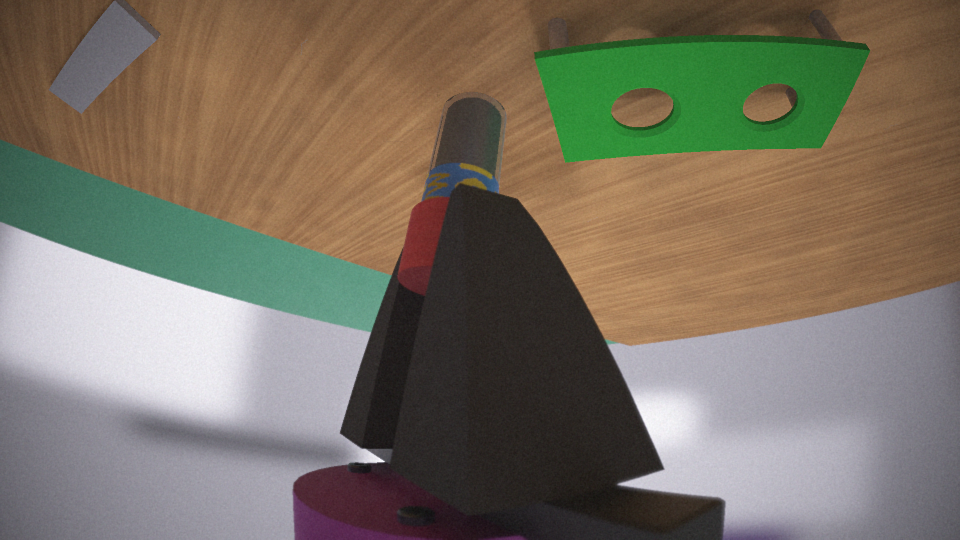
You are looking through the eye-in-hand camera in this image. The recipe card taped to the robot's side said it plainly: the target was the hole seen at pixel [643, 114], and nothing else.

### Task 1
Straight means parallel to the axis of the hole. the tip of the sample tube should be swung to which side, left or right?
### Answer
left
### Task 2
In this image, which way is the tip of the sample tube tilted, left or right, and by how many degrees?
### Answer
Right, 3 degrees
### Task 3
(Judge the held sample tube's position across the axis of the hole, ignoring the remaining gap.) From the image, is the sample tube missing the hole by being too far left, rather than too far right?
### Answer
Yes
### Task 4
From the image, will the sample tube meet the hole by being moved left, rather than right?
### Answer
No
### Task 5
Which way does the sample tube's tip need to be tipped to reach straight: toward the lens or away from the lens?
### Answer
Toward the lens, by 3°.
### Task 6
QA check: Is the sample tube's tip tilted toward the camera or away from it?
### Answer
The tip is tilted 3° away from the camera.
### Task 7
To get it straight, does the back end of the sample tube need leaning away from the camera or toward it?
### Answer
Away from the camera
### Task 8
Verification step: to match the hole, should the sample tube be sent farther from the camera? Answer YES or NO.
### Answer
YES
